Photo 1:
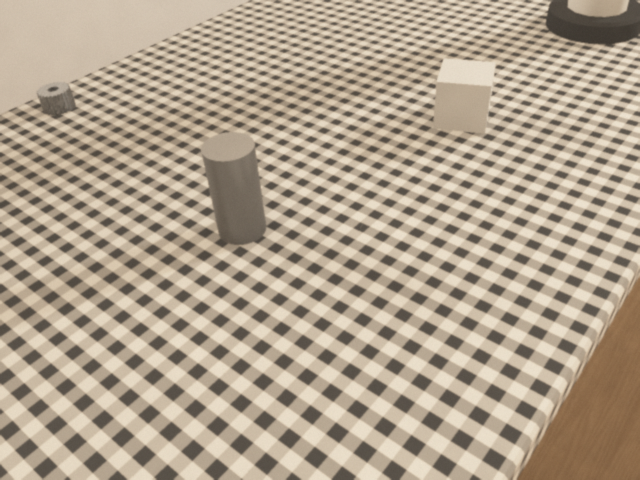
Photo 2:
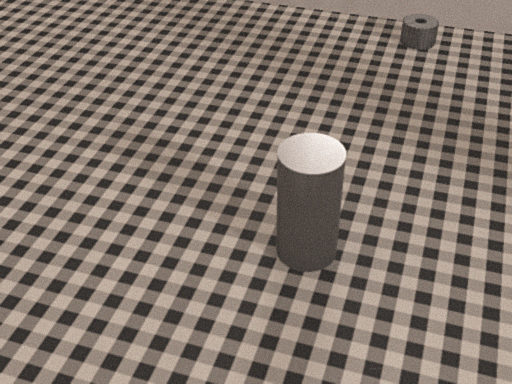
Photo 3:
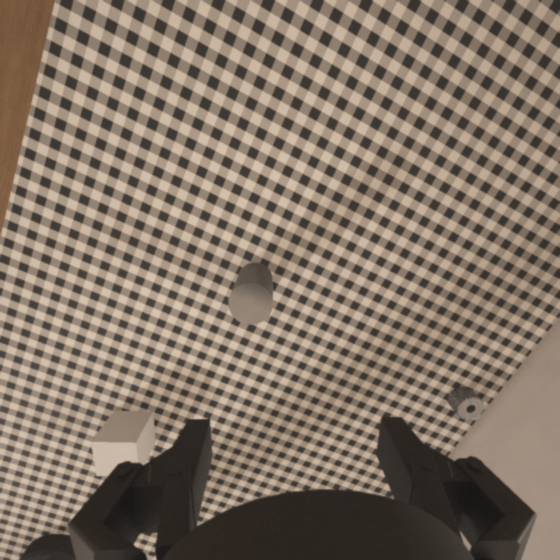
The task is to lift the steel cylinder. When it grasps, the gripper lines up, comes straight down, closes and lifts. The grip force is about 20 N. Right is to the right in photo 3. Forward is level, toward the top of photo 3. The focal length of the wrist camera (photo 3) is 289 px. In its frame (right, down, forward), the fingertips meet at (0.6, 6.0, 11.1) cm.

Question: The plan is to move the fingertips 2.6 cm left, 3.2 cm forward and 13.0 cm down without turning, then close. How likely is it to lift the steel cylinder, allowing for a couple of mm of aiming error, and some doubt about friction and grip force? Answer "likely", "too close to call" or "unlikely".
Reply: too close to call

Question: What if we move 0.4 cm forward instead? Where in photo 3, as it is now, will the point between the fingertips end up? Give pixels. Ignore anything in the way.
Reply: (295, 429)
